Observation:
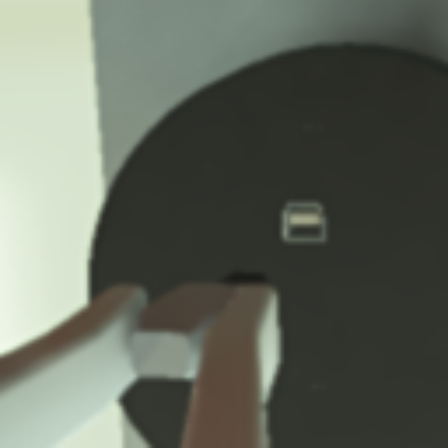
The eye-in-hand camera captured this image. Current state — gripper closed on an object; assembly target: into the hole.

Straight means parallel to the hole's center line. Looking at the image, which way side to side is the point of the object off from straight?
Right
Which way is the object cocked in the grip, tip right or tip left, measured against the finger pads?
right
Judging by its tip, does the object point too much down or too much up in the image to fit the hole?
down
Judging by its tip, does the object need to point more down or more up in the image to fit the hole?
up
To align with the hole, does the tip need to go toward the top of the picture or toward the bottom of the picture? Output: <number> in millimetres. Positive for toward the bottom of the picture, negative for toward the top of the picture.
0.0
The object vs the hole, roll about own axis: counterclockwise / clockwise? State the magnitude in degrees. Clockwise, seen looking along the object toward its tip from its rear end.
0°
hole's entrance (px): (304, 220)
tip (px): (249, 292)
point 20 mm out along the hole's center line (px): (282, 250)
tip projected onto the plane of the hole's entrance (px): (304, 221)
